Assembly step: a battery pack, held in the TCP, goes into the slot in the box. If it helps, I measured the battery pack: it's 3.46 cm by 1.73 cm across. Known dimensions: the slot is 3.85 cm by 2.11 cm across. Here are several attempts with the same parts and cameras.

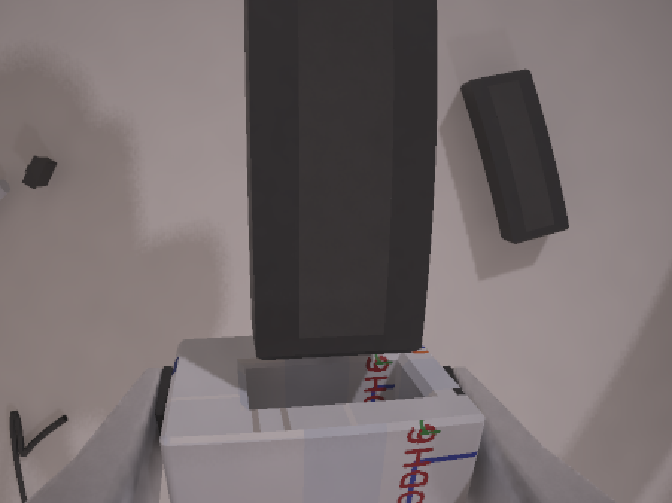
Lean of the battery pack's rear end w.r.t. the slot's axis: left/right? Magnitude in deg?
0°
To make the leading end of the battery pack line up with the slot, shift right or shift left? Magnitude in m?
0.000 m
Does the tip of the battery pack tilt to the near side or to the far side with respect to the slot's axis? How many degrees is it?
0°
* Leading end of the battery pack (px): [333, 342]

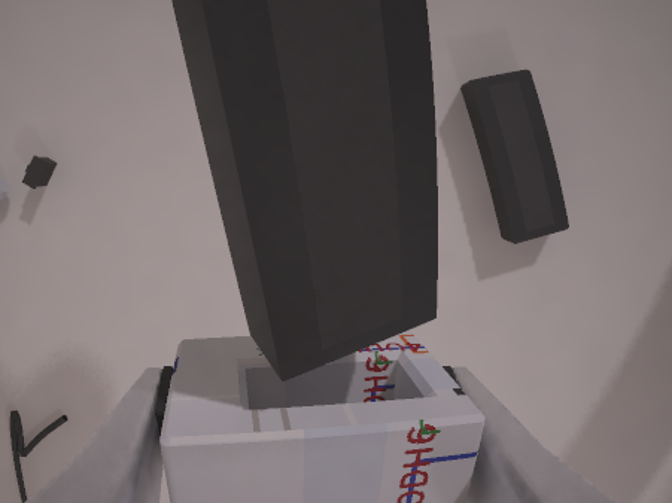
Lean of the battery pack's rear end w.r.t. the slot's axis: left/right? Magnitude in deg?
Left, 7°
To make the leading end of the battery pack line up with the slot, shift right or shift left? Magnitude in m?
Left, 0.002 m
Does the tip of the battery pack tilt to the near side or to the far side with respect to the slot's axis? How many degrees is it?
Far side, 15°
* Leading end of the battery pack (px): [343, 331]
